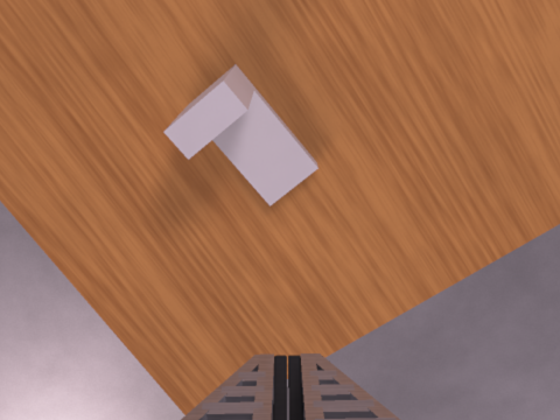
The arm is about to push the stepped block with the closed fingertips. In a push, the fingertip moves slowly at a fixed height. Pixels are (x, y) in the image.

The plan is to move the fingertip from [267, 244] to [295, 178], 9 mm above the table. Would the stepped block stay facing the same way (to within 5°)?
No.
